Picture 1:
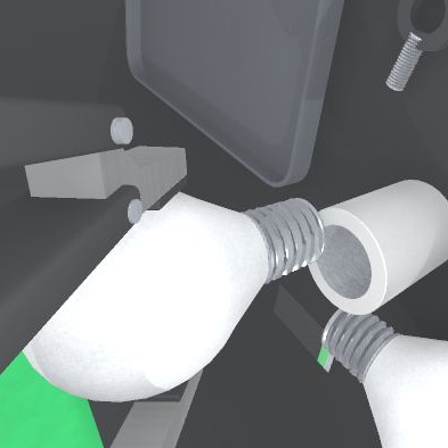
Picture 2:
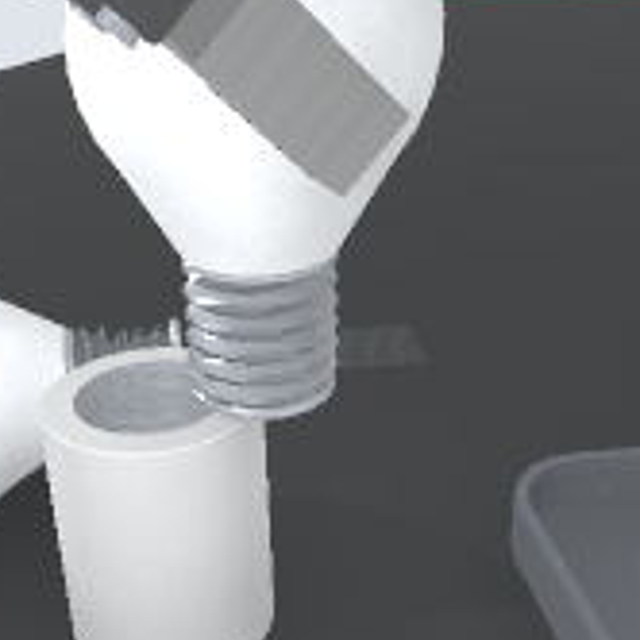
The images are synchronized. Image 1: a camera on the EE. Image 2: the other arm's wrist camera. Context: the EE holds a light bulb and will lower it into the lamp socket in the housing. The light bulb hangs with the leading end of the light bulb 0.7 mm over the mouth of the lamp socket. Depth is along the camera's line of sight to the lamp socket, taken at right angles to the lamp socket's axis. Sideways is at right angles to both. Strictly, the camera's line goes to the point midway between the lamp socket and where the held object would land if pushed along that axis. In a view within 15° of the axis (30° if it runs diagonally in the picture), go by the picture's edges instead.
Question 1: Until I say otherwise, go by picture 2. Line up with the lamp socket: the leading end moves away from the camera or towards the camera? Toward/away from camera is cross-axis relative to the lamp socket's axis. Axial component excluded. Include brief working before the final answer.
Picture 2: leading end at x=262, y=385, lamp socket at x=149, y=395
Picture 1: leading end at x=304, y=229, lamp socket at x=341, y=262
Let g be the gap along the axis, d the offset away from picture 2's camera, and s the offset to the right in picture 2
s ≈ 20.0 mm
In picture 2 it looks -0.5 mm out along the axis: 0.89 g + 0.46 d - 0.03 s = -0.5
In picture 1 it looks -17.0 mm across the axis (down is positive): 0.57 d - 0.82 s = -17.0
Solving: g = 0.7 mm, d = -1.1 mm
So: away

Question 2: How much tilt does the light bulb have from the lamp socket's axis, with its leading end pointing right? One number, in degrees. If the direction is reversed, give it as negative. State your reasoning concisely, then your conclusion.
Leading end at x=262, y=385
30 mm back along its center line: x=257, y=222
If it were straight, that would be at x=254, y=221
The difference has a component of 2.9 px right
At about 6.19 px/mm, that's 2.9 / 6.19 = 0.5 mm
Its rear end leans asin(0.5 / 30) = 1° that way, so its leading end points left
So: -1

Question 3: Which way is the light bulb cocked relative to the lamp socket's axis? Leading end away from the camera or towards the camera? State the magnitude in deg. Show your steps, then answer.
Leading end at x=262, y=385
30 mm back along its center line: x=257, y=222
If it were straight, that would be at x=254, y=221
The difference has a component of 1.2 px towards the camera
At about 1.97 px/mm, that's 1.2 / 1.97 = 0.6 mm
Its rear end leans asin(0.6 / 30) = 1° that way, so its leading end points away from the camera
So: 1° away

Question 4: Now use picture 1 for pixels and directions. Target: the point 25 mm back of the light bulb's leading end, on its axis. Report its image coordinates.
x=247, y=249

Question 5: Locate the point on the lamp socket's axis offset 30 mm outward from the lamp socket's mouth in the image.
x=273, y=296

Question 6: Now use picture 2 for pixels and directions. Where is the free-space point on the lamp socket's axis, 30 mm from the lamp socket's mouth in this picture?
x=132, y=233

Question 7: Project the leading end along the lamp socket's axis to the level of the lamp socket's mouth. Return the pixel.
x=263, y=388

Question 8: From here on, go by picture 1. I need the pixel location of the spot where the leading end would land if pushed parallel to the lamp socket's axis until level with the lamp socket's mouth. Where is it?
x=305, y=229
